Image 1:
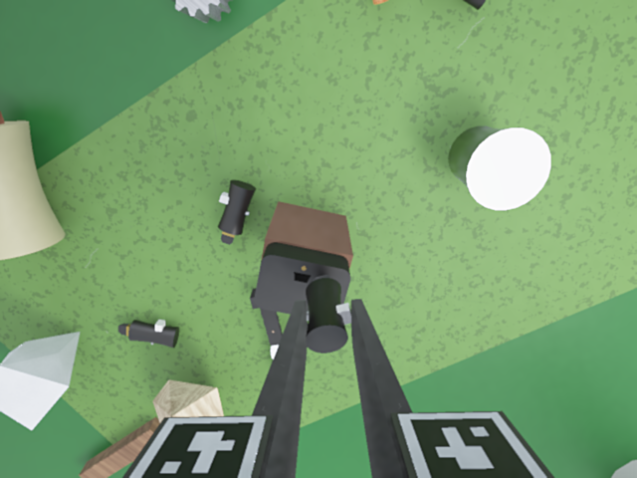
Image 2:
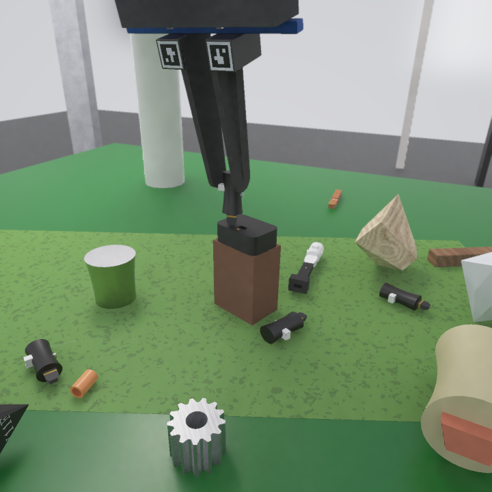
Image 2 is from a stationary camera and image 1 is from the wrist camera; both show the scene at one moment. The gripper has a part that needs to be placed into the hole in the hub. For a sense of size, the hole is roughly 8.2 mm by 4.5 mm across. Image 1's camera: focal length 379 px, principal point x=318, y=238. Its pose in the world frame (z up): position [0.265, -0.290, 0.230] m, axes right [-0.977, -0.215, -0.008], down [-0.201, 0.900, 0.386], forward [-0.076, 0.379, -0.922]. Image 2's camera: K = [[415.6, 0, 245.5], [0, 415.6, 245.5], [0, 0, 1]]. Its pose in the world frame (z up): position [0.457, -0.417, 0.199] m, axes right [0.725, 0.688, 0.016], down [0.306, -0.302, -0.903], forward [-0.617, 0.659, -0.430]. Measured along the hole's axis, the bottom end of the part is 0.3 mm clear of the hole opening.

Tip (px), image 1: x=322, y=278
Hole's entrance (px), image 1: x=301, y=277
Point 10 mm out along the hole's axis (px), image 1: x=300, y=288
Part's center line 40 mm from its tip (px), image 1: x=326, y=338
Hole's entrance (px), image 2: x=242, y=227
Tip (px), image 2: x=232, y=224
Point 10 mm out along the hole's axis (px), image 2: x=242, y=215
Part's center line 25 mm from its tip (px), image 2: x=232, y=192
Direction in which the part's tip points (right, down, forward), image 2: [-0.03, 0.94, 0.34]
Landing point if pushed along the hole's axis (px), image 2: x=232, y=224
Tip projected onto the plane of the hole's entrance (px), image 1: x=322, y=277
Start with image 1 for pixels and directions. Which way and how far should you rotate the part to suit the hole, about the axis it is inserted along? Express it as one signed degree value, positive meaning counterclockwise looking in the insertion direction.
-28.5°
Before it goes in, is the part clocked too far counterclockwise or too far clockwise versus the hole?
counterclockwise
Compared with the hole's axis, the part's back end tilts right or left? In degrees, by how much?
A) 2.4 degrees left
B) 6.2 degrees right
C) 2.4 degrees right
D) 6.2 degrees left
C
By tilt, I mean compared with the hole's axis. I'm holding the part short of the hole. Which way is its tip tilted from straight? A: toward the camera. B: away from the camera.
A
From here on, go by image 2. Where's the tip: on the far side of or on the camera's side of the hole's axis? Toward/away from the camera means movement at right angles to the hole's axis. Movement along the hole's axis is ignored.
Far side
